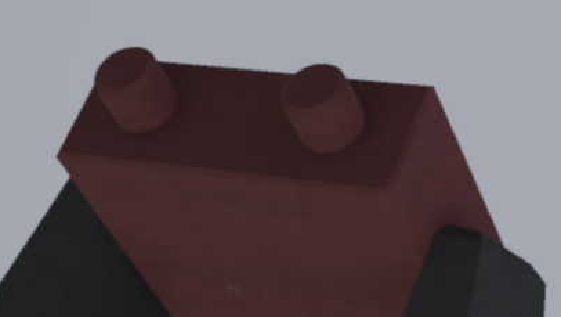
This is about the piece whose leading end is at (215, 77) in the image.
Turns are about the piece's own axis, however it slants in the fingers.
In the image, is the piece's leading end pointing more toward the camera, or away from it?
toward
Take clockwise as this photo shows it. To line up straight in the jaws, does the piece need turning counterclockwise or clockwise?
clockwise
